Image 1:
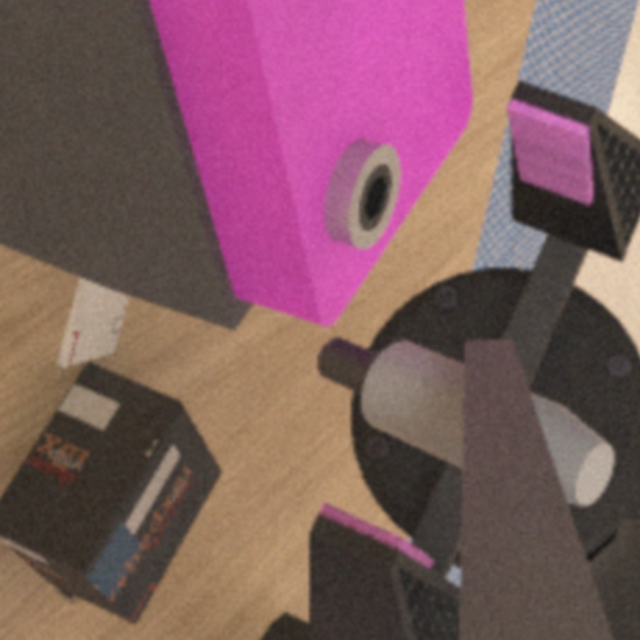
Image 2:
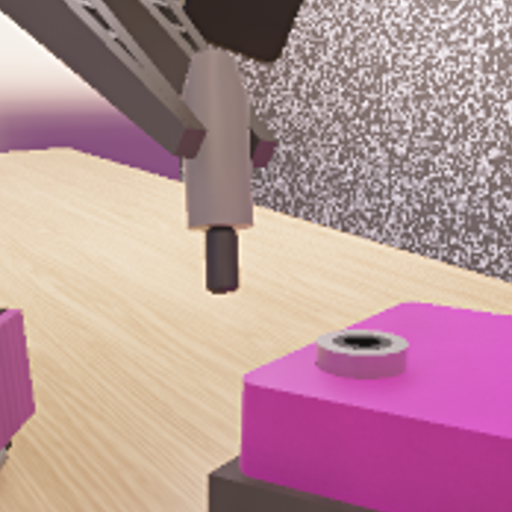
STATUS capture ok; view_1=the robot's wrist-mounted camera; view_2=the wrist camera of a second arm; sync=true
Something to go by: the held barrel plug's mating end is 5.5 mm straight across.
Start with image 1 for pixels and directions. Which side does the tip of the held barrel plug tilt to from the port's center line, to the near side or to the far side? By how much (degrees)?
Far side, 15°
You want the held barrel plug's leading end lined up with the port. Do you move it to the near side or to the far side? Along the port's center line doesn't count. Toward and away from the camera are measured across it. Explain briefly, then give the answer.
Image 1: tip at [328, 355], port at [375, 197]
Image 2: tip at [223, 293], port at [362, 341]
Let g be the gap along the axis, d the offset away from image 1's camera, and s the offset downward in image 1
s ≈ 21.6 mm
In image 1 it looks -0.4 mm out along the axis: 0.91 g + 0.4 d - 0.03 s = -0.4
In image 2 it looks 7.0 mm out along the axis: 0.96 g - 0.26 d - 0.05 s = 7.0
Solving: g = 5.3 mm, d = -11.5 mm
Answer: Far side
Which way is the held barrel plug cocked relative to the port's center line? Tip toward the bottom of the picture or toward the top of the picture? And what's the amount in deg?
Up, 3°
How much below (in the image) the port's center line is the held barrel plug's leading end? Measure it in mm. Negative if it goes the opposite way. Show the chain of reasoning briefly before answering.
Tip at [328, 355], port at [375, 197]
Gap along the axis ≈ 5.4 mm
Pushed straight in, it lands at [291, 343]
Its miss has a component of 163.9 px toward the bottom of the picture
Scale that way ≈ 7.59 px/mm
Offset = 163.9 / 7.59 = 21.6 mm
Answer: 21.6
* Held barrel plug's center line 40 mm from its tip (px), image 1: [590, 472]
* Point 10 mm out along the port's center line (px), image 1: [441, 216]
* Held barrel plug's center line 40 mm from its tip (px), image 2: [213, 60]
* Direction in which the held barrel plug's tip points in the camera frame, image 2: [0.07, 0.99, -0.11]
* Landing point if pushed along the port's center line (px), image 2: [222, 324]
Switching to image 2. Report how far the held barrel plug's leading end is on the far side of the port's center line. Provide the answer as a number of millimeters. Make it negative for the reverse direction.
9.2
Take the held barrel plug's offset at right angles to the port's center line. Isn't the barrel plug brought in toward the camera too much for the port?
No
